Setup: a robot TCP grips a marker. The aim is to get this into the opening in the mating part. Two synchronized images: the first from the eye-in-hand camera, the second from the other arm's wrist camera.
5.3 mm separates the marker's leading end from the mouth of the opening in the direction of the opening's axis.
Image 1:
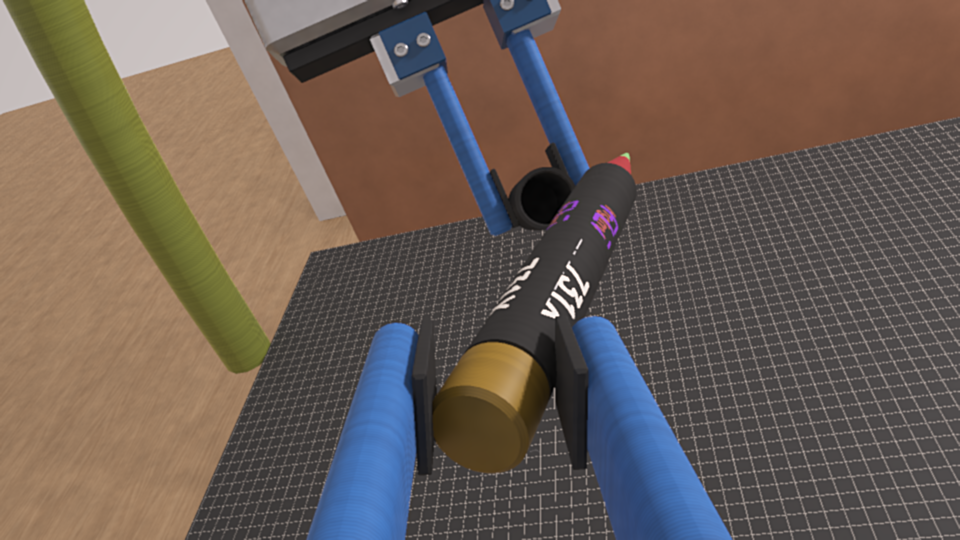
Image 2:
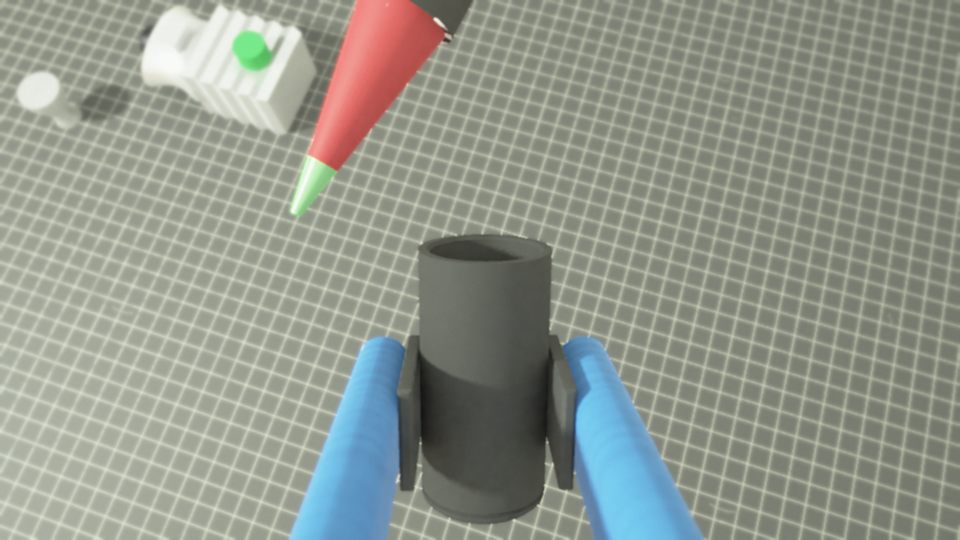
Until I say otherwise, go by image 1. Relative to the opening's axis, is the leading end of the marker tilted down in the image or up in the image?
Up
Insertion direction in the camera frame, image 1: [-0.02, -0.05, 1.00]
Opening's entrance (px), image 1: [546, 198]
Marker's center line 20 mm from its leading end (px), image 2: [362, 89]

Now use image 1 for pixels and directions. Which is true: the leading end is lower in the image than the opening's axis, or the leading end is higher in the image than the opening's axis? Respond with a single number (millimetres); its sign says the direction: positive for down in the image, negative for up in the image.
-13

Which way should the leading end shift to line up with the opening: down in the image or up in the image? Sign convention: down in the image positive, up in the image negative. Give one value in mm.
+13
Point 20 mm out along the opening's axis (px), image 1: [554, 194]
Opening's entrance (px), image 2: [485, 247]
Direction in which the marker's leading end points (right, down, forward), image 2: [-0.47, 0.88, 0.00]
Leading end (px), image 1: [626, 155]
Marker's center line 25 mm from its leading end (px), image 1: [612, 181]
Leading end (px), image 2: [295, 214]
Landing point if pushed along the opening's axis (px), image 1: [622, 157]
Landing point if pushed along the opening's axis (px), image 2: [297, 251]

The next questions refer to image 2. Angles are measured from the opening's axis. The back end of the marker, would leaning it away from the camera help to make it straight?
No
